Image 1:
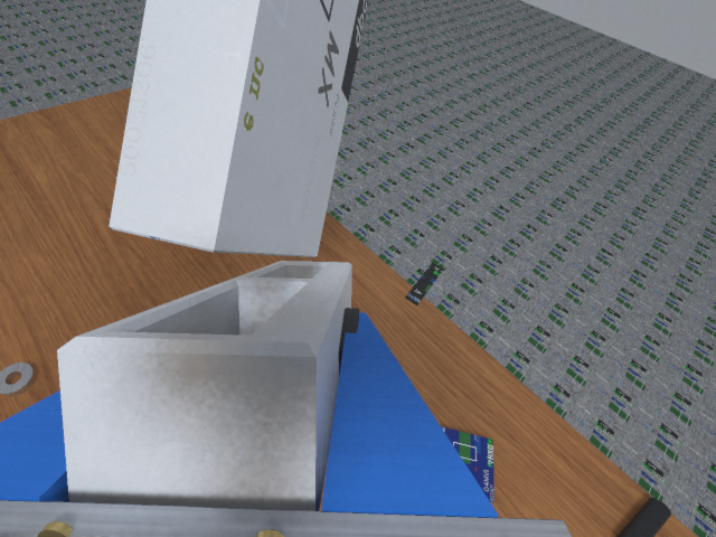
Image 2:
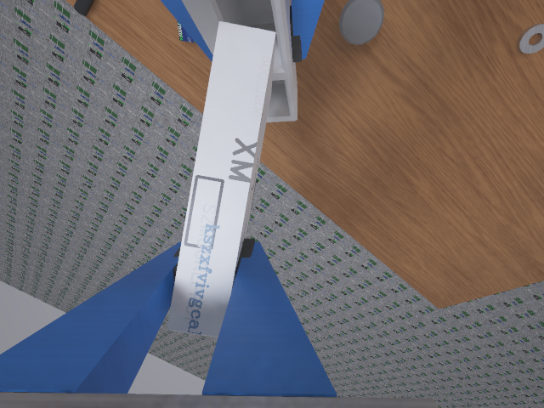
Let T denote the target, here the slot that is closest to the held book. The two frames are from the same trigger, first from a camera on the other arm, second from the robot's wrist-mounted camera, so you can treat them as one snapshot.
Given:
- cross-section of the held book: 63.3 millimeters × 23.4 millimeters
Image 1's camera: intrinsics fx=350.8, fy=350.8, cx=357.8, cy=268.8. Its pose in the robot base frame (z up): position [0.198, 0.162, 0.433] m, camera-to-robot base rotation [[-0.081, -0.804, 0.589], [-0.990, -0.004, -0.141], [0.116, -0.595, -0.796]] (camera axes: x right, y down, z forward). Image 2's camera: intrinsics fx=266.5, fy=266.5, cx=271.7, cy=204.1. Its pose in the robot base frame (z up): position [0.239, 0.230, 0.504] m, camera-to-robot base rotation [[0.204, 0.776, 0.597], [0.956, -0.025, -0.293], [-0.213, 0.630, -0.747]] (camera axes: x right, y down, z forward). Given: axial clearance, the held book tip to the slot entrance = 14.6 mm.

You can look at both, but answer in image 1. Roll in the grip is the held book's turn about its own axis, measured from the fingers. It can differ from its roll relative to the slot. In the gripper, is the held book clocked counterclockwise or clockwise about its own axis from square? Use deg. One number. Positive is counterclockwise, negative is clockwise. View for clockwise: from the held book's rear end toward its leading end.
-3
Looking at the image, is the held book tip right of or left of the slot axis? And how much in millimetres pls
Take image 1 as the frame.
1.0 mm right
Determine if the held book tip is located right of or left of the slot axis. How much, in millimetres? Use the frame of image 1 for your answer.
1.0 mm right
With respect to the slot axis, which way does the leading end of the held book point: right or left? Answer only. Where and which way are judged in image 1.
Left
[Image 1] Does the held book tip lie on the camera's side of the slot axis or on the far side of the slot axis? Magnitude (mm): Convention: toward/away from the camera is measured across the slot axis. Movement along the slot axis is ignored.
0.4 mm to the camera's side
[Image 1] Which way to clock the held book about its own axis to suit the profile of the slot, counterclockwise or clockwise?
Counterclockwise
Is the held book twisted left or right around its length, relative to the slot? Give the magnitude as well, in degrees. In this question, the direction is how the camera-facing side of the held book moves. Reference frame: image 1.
10° left
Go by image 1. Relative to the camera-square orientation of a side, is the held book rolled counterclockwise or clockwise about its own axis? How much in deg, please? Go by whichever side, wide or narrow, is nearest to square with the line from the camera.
29° clockwise
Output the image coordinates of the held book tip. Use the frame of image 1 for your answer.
[243, 247]
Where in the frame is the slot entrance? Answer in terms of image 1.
[240, 298]
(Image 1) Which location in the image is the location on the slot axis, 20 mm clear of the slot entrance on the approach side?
[239, 227]
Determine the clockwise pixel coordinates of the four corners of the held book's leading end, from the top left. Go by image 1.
[111, 229], [259, 244], [315, 257], [211, 252]
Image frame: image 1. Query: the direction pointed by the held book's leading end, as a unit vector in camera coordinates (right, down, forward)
[-0.20, 0.98, 0.06]
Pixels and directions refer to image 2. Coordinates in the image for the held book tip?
[251, 65]
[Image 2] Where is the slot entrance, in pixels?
[253, 38]
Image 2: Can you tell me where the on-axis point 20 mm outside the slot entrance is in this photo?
[253, 74]
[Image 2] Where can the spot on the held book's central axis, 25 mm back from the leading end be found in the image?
[243, 112]
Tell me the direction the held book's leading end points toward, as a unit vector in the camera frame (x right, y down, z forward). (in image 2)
[0.17, -0.99, -0.01]
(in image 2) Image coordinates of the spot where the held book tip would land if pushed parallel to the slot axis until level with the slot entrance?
[251, 38]
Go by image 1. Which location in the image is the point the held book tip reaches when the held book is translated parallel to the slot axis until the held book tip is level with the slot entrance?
[244, 298]
